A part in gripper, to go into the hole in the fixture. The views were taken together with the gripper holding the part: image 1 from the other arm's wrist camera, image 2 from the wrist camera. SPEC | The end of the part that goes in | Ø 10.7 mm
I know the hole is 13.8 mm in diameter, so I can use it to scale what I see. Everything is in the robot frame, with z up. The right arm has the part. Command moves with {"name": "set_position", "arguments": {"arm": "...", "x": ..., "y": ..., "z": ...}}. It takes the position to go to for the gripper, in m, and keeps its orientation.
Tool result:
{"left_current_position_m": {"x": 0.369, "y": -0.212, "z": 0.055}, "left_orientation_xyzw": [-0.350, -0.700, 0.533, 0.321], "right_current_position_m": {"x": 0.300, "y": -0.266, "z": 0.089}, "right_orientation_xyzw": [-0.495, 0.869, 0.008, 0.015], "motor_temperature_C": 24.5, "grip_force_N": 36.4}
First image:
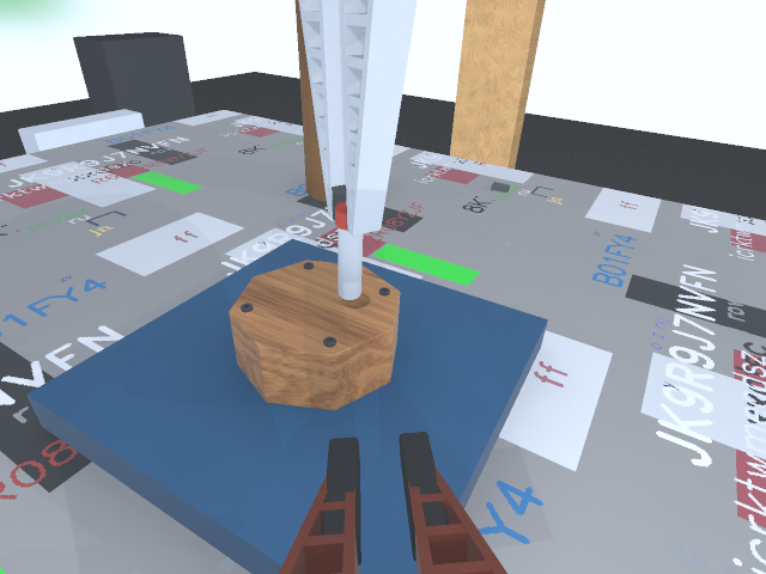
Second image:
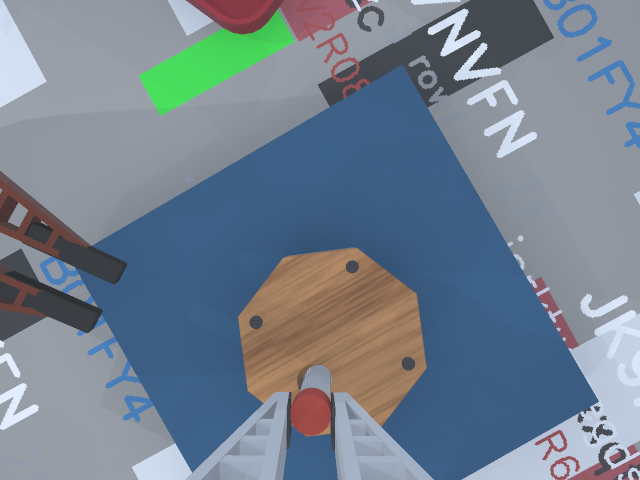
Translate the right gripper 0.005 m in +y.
{"name": "set_position", "arguments": {"arm": "right", "x": 0.300, "y": -0.261, "z": 0.089}}
